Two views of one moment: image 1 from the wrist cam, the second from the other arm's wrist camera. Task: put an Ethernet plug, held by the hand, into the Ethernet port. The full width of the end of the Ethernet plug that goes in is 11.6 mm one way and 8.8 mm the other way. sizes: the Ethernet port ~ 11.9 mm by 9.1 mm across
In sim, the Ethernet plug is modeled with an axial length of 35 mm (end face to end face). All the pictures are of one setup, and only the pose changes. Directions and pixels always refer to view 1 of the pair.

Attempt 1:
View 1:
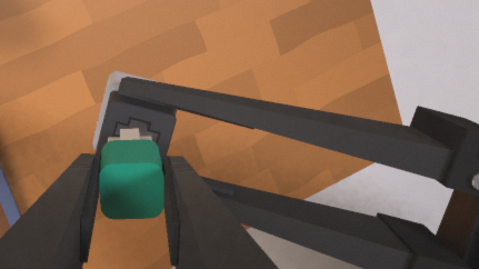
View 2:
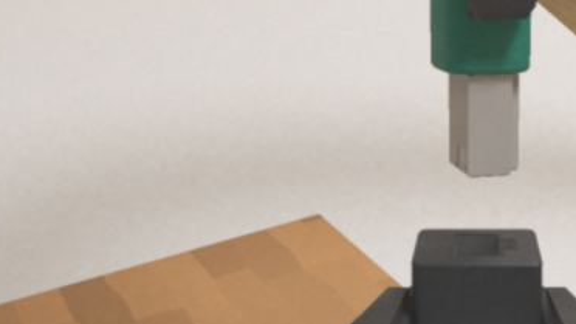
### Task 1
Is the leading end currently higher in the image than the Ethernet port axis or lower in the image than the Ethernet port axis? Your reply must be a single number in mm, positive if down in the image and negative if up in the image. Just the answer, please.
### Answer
-0.7
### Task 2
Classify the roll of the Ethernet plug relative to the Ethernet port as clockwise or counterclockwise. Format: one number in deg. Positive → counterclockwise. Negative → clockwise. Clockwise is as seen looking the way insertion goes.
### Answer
16
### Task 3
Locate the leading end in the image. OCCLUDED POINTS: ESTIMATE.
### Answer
(130, 148)
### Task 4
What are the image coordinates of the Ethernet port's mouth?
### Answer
(134, 140)
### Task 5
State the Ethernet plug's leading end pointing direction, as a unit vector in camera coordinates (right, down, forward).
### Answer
[0.00, -0.24, 0.97]
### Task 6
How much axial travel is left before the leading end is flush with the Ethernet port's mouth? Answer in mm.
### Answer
11.6 mm

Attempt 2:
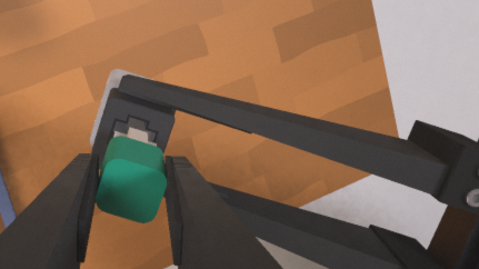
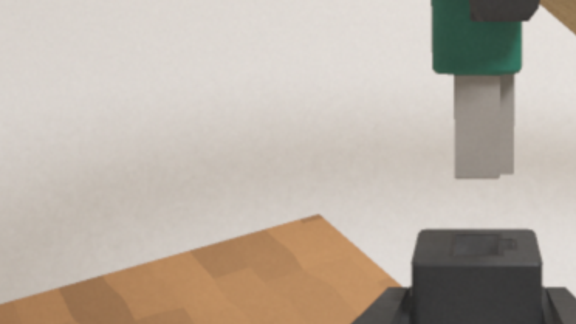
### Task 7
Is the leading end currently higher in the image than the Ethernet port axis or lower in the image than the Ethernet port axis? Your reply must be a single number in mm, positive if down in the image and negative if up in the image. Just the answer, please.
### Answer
0.0
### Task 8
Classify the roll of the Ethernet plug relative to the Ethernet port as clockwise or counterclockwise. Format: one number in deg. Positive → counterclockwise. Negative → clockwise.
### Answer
0
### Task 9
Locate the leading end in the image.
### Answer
(132, 148)
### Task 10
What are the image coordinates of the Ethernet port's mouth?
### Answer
(132, 138)
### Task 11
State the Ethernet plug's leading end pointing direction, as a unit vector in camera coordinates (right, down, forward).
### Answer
[0.02, -0.24, 0.97]
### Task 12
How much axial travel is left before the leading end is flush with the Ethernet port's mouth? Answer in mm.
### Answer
11.5 mm
